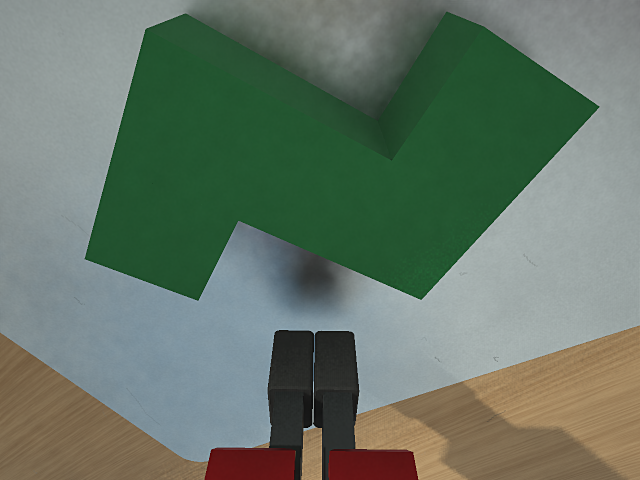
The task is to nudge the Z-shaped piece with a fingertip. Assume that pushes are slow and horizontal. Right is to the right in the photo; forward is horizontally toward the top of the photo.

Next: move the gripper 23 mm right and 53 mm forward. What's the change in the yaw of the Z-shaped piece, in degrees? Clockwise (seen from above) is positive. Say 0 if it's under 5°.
-34

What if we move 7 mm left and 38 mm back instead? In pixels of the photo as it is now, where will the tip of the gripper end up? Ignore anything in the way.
(294, 422)

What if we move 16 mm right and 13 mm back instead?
(365, 377)
